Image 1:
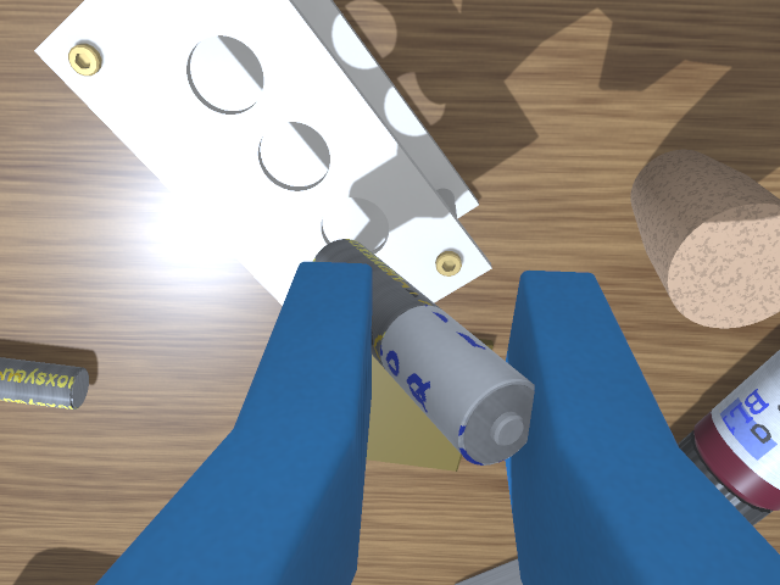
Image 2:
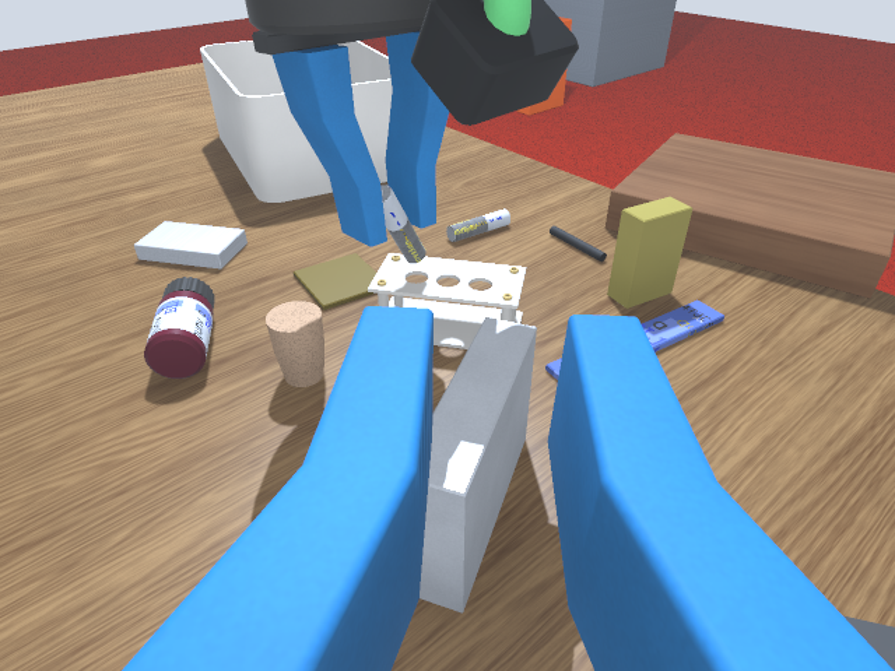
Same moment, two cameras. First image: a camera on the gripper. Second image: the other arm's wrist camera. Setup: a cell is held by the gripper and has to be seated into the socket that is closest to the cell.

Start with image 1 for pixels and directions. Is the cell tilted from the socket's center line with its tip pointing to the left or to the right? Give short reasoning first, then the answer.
Tip at (340, 269)
30 mm back along its center line: (435, 360)
If it were straight, that would be at (315, 395)
The difference has a component of 111.6 px to the right
At about 8.34 px/mm, that's 111.6 / 8.34 = 13.4 mm
Its tail end leans asin(13.4 / 30) = 27° that way, so its tip points to the left
Answer: left

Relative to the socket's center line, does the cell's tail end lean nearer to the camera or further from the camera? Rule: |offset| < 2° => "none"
nearer

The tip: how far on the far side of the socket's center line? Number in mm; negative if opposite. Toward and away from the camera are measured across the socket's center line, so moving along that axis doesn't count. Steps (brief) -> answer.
Image 1: tip at (340, 269), socket at (355, 229)
Image 2: tip at (415, 255), socket at (416, 277)
Let g be the gap along the axis, d the offset away from image 1's camera, and s the offset to the right in image 1
s ≈ -1.1 mm
In image 1 it looks 6.7 mm out along the axis: 0.45 g + 0.89 d + 0.01 s = 6.7
In image 2 it looks 10.5 mm out along the axis: 0.86 g + 0.46 d - 0.23 s = 10.5
Solving: g = 10.8 mm, d = 2.1 mm
Answer: 2.1

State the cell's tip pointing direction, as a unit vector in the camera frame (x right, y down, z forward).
[-0.44, -0.39, 0.81]

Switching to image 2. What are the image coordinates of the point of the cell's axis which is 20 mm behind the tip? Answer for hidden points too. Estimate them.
(400, 229)

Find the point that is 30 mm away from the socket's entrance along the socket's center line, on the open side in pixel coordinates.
(414, 220)

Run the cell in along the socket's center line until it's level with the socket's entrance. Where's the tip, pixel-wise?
(416, 274)

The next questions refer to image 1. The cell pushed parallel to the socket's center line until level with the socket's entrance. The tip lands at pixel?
(346, 237)
